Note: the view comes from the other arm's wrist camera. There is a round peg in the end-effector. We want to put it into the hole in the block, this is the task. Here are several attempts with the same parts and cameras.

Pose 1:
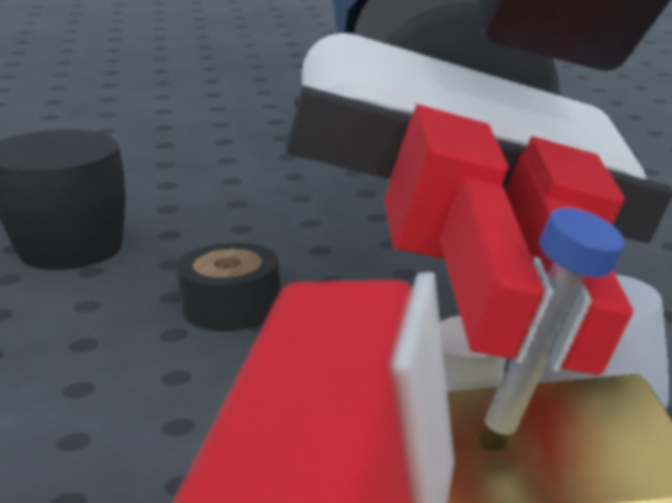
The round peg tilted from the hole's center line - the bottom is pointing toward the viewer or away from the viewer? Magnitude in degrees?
2° away
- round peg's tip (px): (500, 423)
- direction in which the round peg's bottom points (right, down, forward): [-0.36, 0.81, 0.47]

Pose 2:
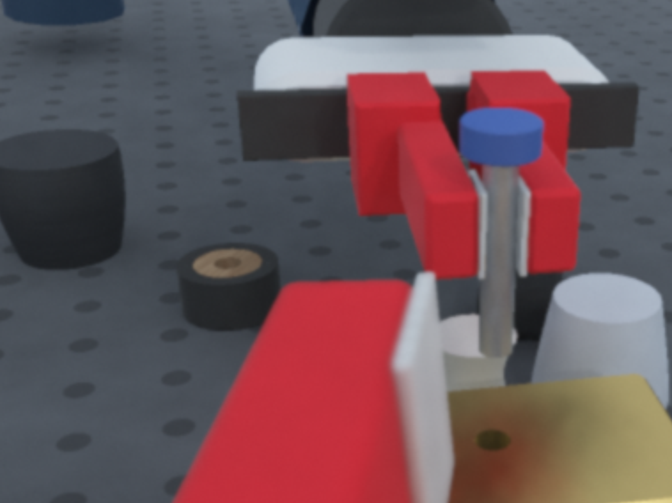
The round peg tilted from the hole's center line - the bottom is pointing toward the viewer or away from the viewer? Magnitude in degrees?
0°
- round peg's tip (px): (495, 349)
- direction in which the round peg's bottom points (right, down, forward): [-0.04, 0.88, 0.48]

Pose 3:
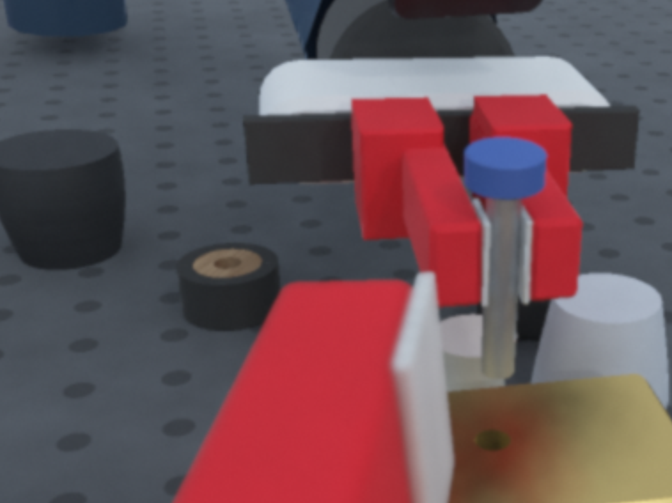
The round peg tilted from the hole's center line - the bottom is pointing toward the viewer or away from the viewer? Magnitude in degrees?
2° away
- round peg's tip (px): (497, 370)
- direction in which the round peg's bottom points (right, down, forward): [-0.05, 0.86, 0.51]

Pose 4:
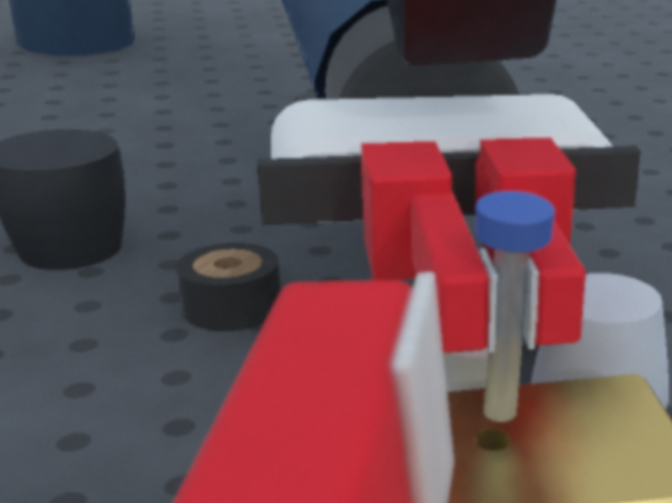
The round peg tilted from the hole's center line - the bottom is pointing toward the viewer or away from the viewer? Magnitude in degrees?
1° away
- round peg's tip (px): (500, 412)
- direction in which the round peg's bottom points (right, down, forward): [-0.08, 0.87, 0.49]

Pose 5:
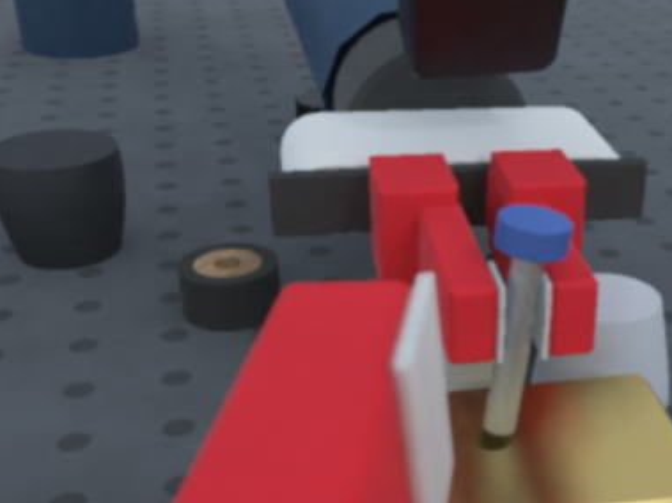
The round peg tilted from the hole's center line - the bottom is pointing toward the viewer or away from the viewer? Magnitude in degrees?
3° toward
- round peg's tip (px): (499, 426)
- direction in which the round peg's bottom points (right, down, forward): [-0.16, 0.89, 0.42]

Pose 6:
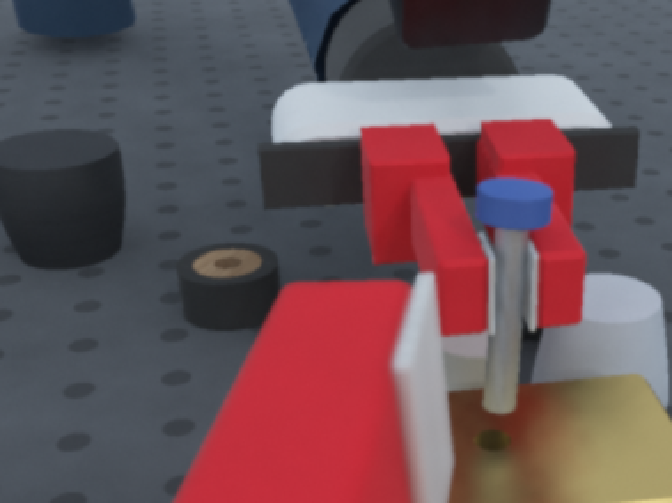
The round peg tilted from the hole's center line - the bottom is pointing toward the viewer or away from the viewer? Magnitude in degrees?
6° toward
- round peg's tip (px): (499, 405)
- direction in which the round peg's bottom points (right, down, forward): [-0.08, 0.92, 0.38]

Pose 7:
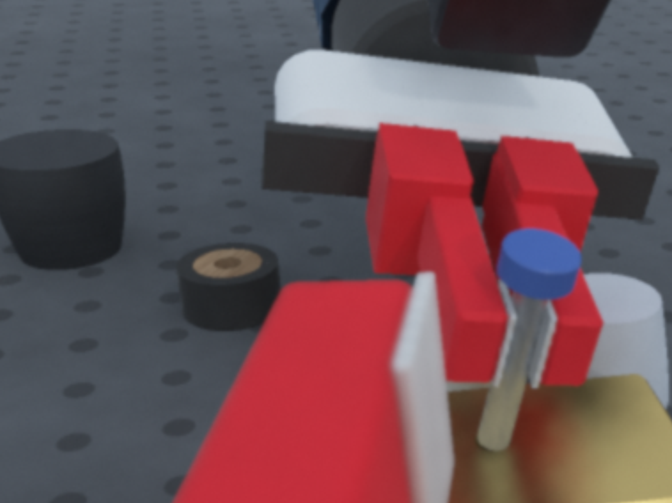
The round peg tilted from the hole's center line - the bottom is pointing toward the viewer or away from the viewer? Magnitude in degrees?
7° away
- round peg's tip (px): (493, 439)
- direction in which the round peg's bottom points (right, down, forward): [-0.21, 0.80, 0.56]

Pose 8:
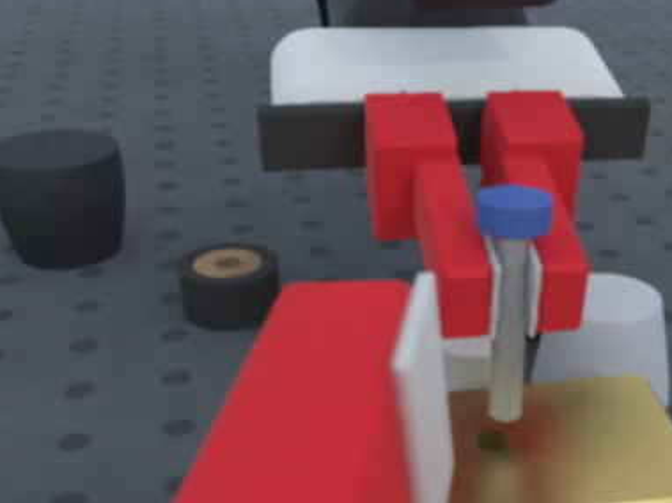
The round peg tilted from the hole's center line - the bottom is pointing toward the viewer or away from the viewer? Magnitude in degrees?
5° toward
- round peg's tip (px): (504, 413)
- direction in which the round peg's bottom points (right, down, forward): [-0.05, 0.91, 0.40]
